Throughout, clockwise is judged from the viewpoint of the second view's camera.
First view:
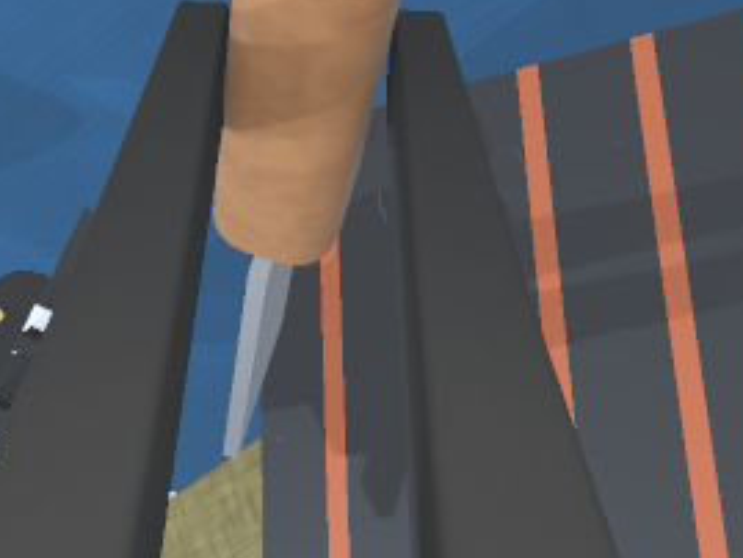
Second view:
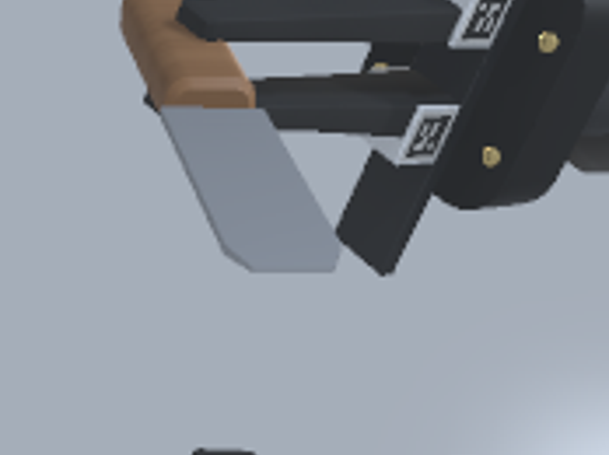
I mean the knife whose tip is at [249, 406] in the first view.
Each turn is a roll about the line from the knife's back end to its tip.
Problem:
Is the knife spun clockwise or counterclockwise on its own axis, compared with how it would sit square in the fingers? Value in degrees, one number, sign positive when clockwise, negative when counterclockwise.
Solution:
-14

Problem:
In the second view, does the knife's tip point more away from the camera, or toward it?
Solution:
Toward
